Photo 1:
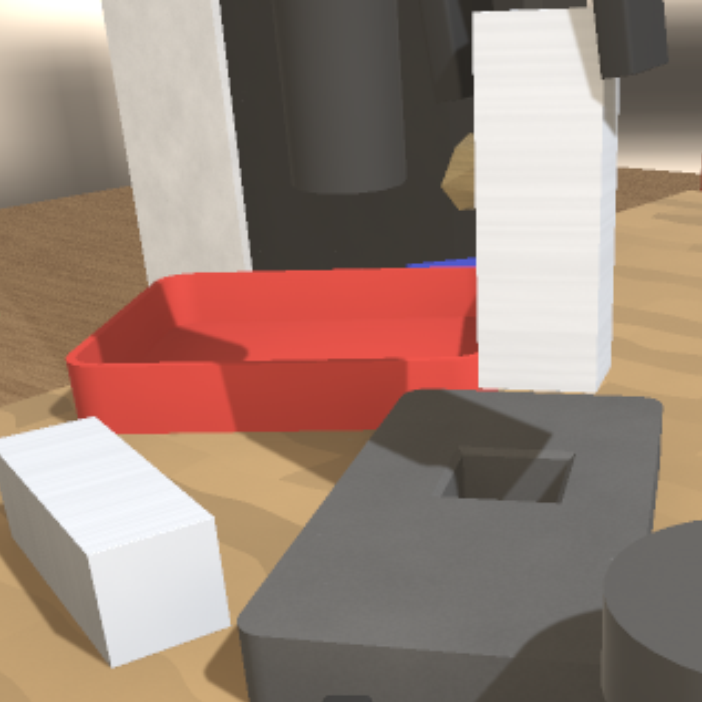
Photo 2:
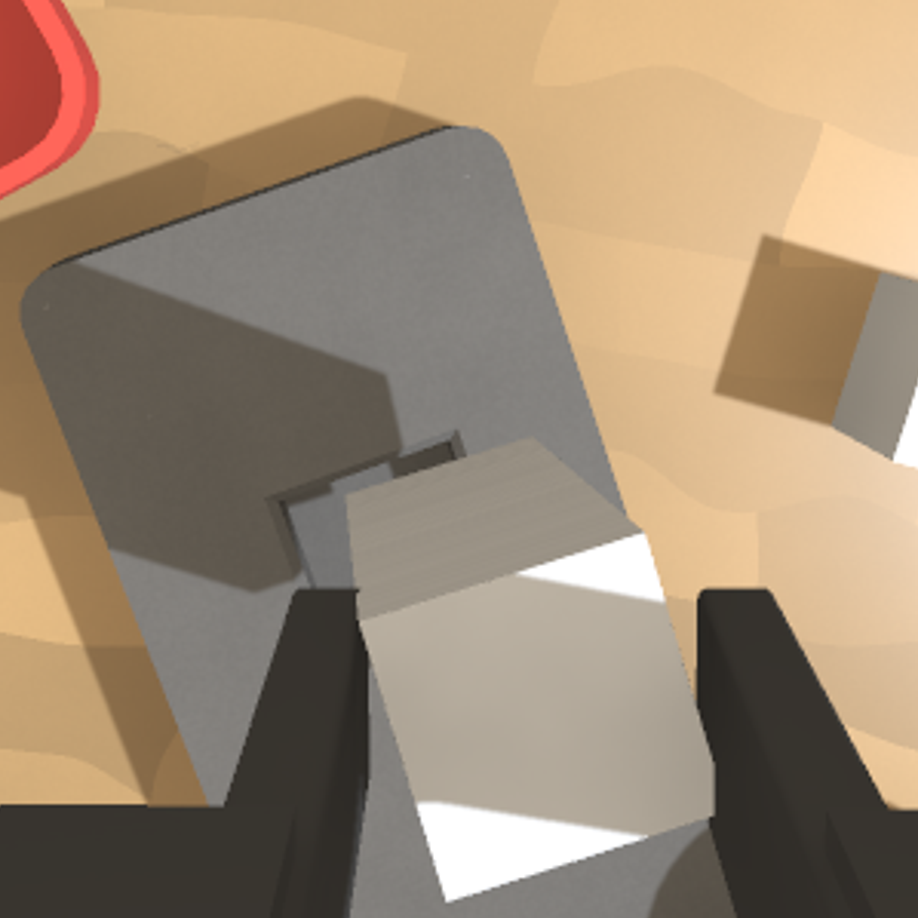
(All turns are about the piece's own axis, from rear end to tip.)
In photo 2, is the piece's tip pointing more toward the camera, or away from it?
away
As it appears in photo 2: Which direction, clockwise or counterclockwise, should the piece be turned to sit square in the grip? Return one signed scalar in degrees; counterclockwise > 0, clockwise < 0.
-17
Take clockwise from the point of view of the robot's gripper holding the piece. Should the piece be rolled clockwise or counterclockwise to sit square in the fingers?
clockwise
